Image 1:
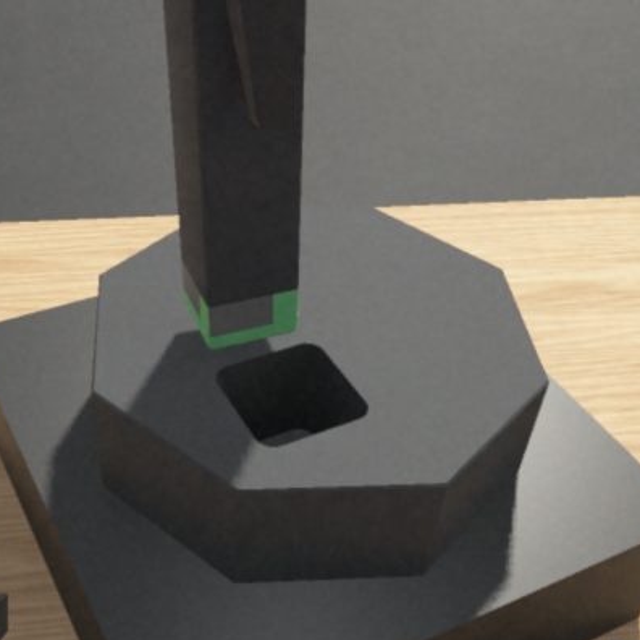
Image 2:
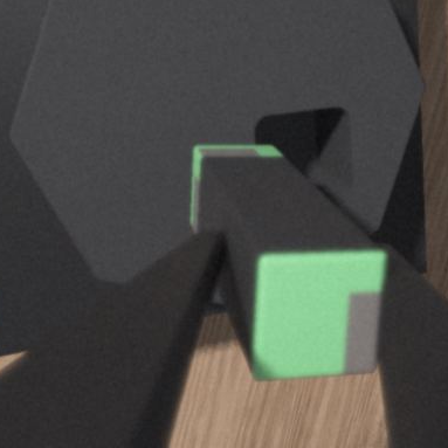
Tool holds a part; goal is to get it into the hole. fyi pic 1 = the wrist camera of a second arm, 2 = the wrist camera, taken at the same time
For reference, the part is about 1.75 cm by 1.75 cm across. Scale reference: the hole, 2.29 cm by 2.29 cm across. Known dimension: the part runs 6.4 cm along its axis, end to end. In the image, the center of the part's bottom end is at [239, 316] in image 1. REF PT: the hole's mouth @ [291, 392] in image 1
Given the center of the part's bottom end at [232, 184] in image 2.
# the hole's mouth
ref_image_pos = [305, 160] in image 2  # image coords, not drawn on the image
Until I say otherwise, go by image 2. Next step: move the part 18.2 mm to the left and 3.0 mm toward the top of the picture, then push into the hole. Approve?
Not yet. That move goes the wrong way. Swing the part's rear end 3.2° to the right, pivoting on its tip. Turn it 7.2° anticlockwise, as seen from its rear end. Shift the part 18.2 mm to the right and 3.0 mm toward the top of the picture. Then push it straight in.
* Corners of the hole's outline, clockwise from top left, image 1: [209, 371], [314, 339], [375, 413], [264, 452]
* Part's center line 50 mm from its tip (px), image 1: [233, 57]
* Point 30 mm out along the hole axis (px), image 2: [358, 195]
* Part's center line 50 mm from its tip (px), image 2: [294, 277]
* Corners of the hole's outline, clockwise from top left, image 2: [253, 117], [349, 105], [354, 201], [260, 216]
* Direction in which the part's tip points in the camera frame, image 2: [-0.23, -0.17, 0.96]
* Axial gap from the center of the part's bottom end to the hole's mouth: 4.8 mm
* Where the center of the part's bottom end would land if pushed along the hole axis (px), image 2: [227, 179]
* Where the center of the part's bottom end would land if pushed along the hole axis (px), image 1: [239, 335]
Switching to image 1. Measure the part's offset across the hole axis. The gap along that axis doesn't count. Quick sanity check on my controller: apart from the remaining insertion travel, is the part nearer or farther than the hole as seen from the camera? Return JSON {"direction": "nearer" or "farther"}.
{"direction": "farther"}
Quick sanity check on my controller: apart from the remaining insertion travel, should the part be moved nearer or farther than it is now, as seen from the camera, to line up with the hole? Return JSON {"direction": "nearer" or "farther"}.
{"direction": "nearer"}
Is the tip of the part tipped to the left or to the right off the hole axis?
Right
